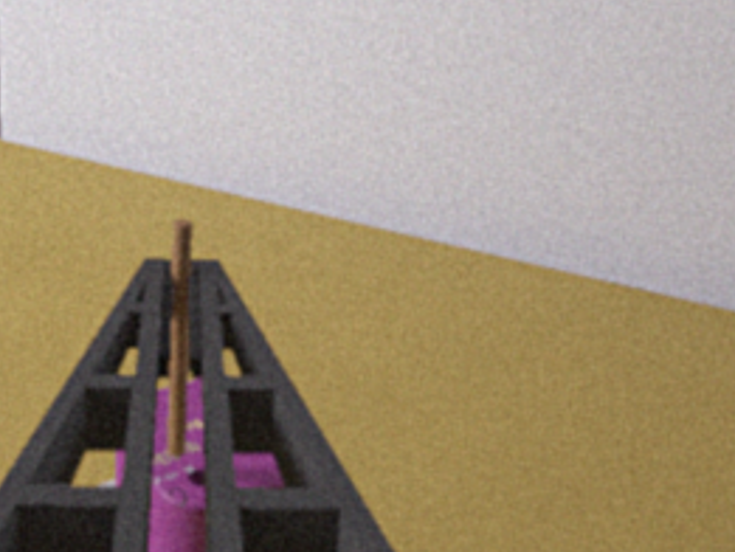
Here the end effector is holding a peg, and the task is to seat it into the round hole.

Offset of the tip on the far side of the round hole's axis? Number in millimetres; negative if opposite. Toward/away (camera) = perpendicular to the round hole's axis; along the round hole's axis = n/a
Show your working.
Tip at (176, 452), round hole at (200, 477)
Gap along the axis ≈ 6.6 mm
Pushed straight in, it lands at (176, 479)
Its miss has a component of 2.4 px nearer to the camera
Scale that way ≈ 3.19 px/mm
Offset = 2.4 / 3.19 = 0.8 mm
So: -0.8
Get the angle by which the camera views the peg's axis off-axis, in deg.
53°
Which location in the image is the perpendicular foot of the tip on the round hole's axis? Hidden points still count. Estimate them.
(200, 450)
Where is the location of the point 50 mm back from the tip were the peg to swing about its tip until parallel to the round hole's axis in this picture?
(179, 235)
